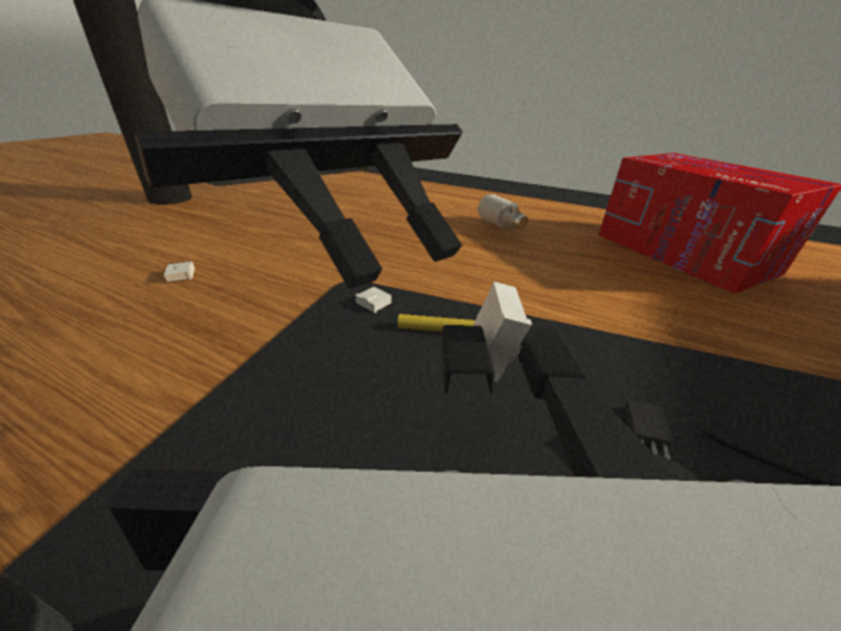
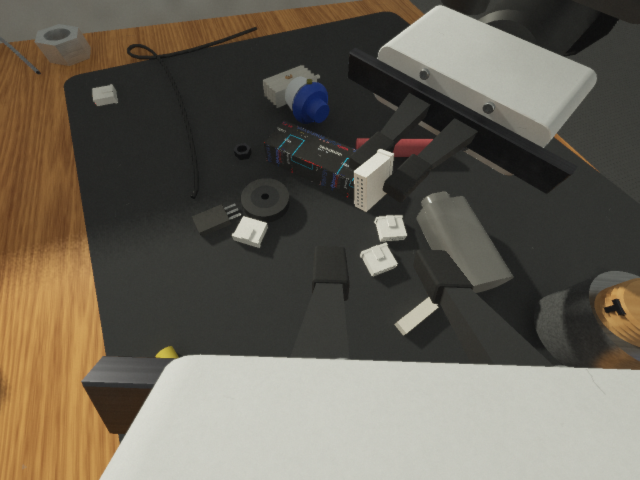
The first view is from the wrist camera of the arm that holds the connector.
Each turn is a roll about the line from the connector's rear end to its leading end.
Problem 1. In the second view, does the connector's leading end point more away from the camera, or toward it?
Toward
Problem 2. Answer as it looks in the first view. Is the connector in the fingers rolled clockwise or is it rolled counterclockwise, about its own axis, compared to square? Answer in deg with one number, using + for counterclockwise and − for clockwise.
-15
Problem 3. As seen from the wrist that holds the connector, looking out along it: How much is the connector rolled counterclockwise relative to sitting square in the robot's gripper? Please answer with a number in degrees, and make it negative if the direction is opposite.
-15
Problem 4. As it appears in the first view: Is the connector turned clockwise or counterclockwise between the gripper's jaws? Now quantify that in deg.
Clockwise, 15°
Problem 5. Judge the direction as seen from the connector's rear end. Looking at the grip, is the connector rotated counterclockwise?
No
